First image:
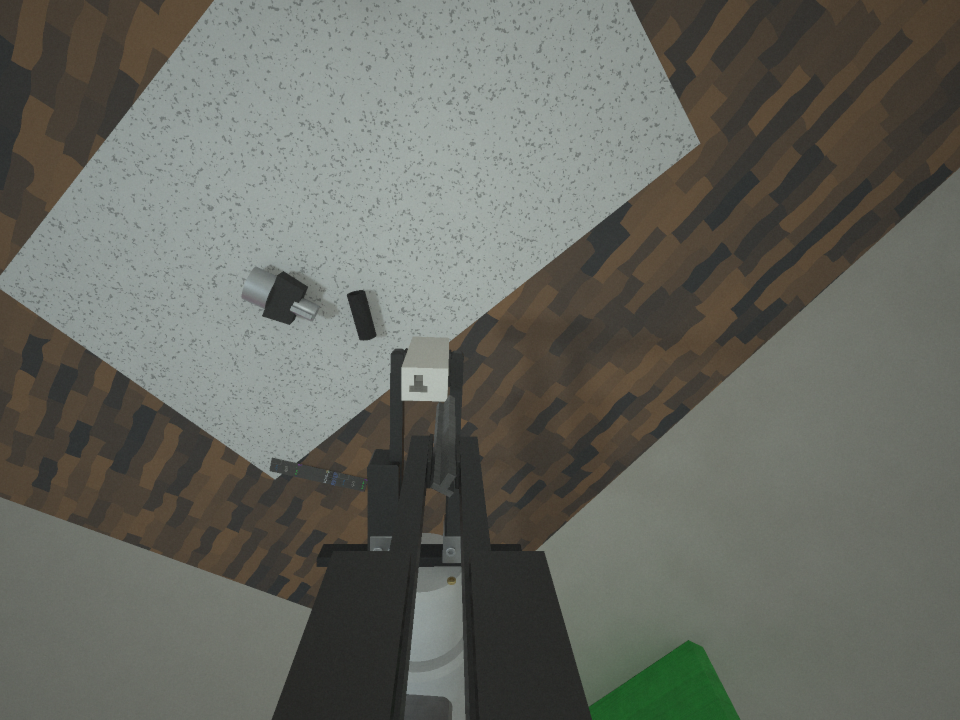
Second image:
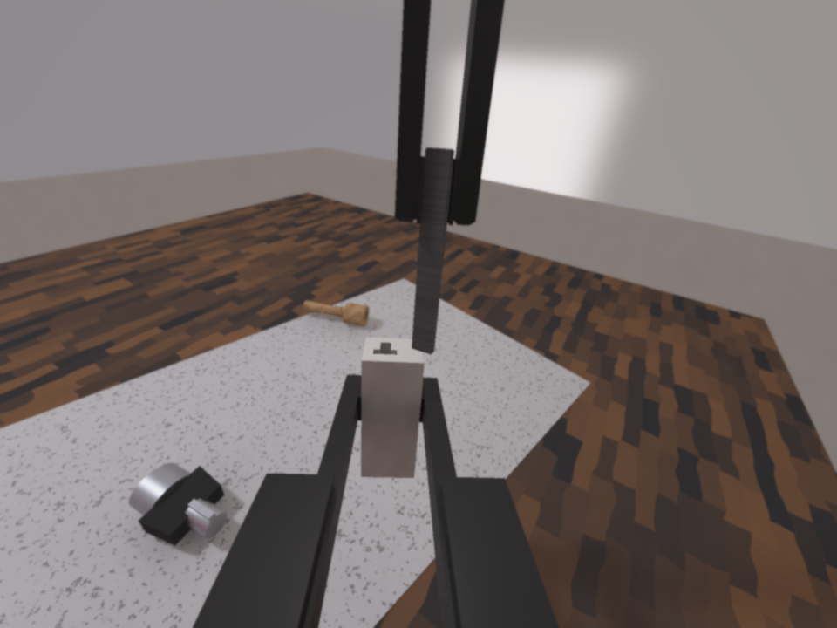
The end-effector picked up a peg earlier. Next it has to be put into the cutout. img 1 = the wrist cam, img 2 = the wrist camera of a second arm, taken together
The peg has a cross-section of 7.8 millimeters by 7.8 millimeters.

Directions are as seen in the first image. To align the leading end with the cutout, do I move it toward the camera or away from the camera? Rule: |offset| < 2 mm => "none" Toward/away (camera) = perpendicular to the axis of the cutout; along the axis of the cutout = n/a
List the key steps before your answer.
The first image: leading end at (447, 402), cutout at (418, 383)
The second image: leading end at (426, 347), cutout at (385, 348)
Let g be the gap along the axis, d the offset away from the first image's camera, and s the offset to the right in the first image
s ≈ 15.0 mm
In the first image it looks 6.0 mm out along the axis: 0.38 g + 0.92 d - 0.09 s = 6.0
In the second image it looks 0.7 mm out along the axis: 0.86 g - 0.5 d - 0.05 s = 0.7
Solving: g = 5.1 mm, d = 5.9 mm
Answer: toward
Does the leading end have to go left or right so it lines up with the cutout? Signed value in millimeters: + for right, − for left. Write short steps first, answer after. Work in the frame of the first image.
Leading end at (447, 402), cutout at (418, 383)
Gap along the axis ≈ 5.1 mm
Pushed straight in, it lands at (448, 398)
Its miss has a component of 31.0 px right
Scale that way ≈ 2.07 px/mm
Offset = 31.0 / 2.07 = 15.0 mm
Answer: -15.0
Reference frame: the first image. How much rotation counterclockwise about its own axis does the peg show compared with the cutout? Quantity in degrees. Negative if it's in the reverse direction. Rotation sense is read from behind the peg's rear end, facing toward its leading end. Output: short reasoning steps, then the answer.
Across its leading end, its midline runs from (440, 398) to (454, 406)
Matched to the cutout, that would run from (439, 402) to (456, 402)
So it's rolled about 29° clockwise
Answer: -29
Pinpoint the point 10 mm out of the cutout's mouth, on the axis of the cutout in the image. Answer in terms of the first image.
(416, 391)
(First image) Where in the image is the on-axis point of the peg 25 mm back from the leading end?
(447, 427)
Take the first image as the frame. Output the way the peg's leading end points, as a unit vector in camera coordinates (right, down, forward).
[-0.06, -0.30, 0.95]
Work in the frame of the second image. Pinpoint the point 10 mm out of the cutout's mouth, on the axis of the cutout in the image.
(386, 324)
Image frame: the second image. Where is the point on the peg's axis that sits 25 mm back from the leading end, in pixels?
(432, 280)
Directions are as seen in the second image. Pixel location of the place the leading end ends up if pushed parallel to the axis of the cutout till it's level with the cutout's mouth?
(424, 359)
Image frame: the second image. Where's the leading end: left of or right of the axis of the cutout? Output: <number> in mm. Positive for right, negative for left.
14.7
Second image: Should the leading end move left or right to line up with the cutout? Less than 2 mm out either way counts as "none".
left
